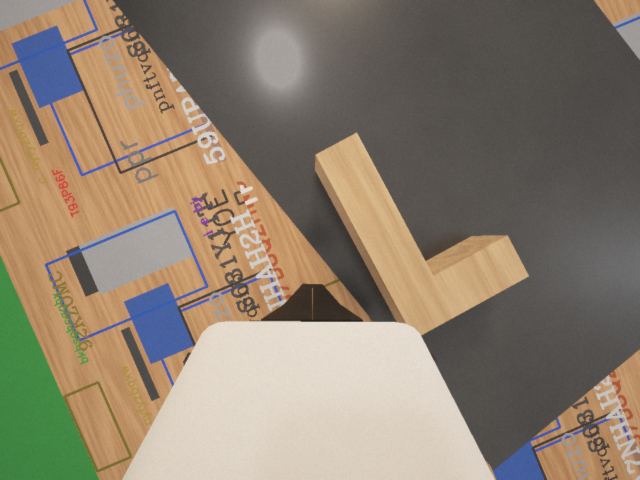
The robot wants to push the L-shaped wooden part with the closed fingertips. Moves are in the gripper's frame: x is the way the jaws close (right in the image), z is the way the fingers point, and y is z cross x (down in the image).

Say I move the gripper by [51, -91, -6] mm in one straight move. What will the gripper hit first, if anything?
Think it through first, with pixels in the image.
Path of the gripper's tip: [312, 296] to [424, 132]
Height above the table: 8 mm to 44 mm
After 33 mm, a finger hits the L-shaped wooden part at [362, 242].
Answer: The L-shaped wooden part

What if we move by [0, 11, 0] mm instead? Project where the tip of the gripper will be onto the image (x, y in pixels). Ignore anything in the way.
[312, 312]
